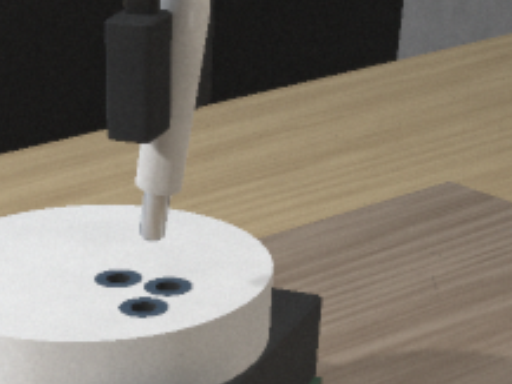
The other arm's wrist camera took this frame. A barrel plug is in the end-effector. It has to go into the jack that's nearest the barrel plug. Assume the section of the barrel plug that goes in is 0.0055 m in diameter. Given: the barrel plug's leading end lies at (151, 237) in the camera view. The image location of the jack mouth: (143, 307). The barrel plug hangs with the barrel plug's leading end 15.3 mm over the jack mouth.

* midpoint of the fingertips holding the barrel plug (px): (160, 119)
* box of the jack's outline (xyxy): [130, 302, 157, 312]
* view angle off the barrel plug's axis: 64°
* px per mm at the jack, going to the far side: 1.8
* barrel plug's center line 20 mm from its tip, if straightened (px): (150, 134)
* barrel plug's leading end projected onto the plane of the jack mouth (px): (151, 309)
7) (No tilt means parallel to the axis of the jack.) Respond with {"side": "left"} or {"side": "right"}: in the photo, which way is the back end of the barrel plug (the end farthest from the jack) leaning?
{"side": "right"}
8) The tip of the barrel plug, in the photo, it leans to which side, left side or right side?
left
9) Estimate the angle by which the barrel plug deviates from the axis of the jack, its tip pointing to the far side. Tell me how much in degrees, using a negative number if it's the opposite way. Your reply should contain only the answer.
7
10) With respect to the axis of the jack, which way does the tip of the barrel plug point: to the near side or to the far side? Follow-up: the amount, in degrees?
far side, 7°
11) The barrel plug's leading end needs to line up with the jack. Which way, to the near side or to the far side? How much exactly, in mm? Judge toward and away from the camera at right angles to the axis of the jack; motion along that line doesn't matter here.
far side, 1.0 mm
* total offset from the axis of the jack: 2.0 mm
